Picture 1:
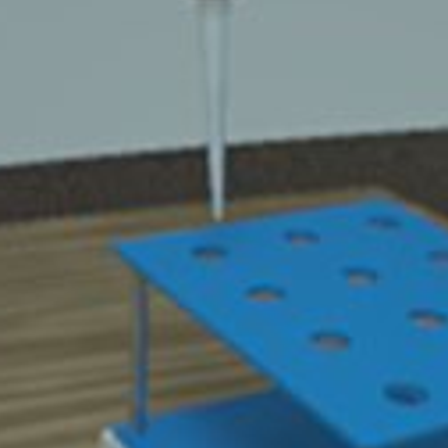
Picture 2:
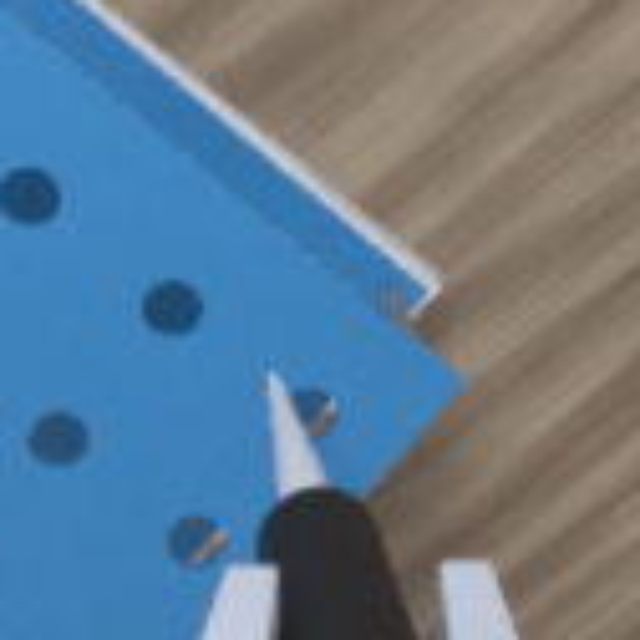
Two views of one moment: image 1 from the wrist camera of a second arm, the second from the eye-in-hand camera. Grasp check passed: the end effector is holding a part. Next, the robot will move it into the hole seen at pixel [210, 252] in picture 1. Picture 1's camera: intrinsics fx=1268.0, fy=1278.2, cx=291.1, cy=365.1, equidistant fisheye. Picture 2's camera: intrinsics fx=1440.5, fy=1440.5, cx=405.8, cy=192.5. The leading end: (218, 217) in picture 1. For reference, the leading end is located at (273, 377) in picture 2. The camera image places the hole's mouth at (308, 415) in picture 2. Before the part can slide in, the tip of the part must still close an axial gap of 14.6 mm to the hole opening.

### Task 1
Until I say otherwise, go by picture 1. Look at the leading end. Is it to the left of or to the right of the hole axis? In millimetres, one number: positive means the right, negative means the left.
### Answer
1.5

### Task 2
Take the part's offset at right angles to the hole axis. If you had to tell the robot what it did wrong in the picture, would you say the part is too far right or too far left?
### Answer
I'd say it's too far right.

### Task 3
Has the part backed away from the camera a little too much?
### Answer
No

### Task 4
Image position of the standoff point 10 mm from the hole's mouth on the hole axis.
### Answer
(212, 216)

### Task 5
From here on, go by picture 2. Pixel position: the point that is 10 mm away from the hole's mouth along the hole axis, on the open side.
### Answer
(310, 439)

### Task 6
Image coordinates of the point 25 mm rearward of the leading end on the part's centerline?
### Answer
(290, 440)

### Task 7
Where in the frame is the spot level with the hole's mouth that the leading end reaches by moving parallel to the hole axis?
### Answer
(272, 347)

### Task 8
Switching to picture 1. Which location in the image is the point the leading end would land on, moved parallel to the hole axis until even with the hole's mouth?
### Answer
(215, 272)

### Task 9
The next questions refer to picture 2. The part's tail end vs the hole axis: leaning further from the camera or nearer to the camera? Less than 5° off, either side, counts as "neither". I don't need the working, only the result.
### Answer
neither

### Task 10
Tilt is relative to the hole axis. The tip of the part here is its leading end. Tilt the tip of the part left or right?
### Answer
Right

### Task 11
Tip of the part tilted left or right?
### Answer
Left
